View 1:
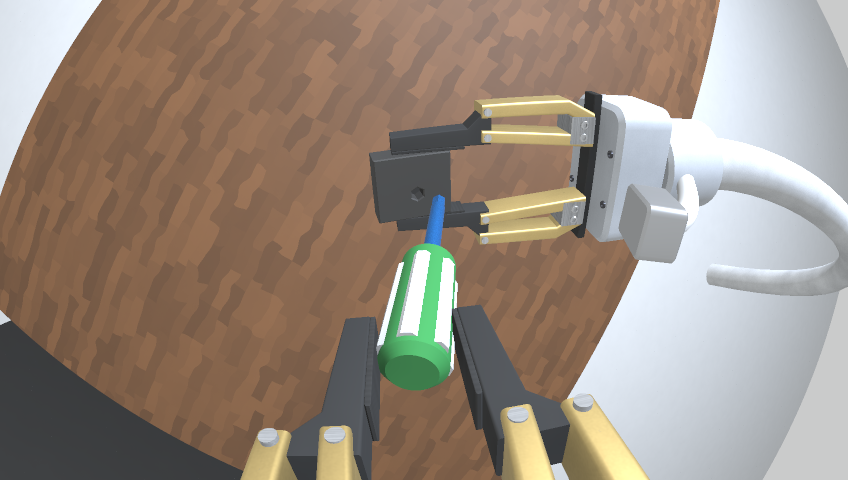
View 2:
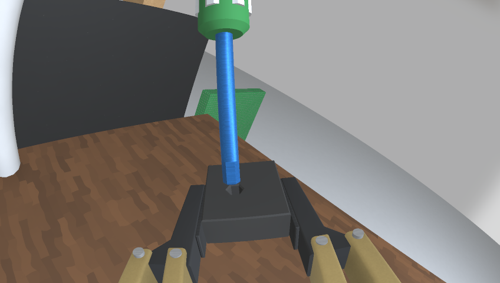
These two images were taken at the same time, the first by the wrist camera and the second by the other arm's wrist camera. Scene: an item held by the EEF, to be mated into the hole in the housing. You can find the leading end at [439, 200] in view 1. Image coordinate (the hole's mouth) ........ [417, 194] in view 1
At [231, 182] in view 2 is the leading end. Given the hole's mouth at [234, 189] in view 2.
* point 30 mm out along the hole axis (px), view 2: [229, 134]
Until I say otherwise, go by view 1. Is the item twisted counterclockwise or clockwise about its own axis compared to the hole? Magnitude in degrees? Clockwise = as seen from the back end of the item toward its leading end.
0 deg
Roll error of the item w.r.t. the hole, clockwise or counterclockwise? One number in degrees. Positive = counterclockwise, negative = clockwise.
0
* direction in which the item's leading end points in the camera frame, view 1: [0.08, -0.48, 0.87]
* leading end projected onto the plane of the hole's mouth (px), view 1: [433, 192]
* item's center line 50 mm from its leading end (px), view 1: [432, 245]
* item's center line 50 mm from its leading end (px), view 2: [225, 66]
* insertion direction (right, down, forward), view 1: [-0.28, -0.47, 0.84]
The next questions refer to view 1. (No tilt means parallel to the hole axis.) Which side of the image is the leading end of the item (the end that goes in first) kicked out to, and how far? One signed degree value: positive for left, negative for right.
-21°
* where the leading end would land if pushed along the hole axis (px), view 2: [234, 201]
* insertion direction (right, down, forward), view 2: [0.04, 0.89, 0.45]
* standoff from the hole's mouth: 11.2 mm
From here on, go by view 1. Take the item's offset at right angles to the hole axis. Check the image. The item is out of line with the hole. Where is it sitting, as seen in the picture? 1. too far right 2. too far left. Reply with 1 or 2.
1
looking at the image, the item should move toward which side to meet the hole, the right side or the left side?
the left side
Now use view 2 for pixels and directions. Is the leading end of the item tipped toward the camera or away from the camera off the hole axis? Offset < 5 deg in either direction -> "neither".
toward
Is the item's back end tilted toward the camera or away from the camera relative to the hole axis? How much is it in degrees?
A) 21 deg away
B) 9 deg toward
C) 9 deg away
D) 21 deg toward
A
